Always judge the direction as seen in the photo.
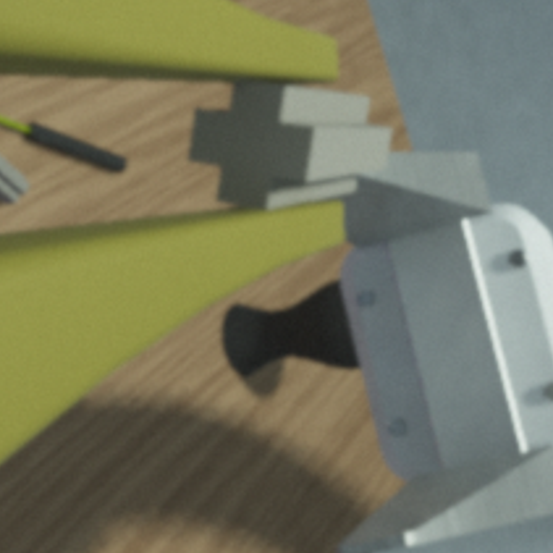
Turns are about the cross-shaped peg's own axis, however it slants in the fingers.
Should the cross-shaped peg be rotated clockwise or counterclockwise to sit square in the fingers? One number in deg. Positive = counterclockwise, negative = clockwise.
11

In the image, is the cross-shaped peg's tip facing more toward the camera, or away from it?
away
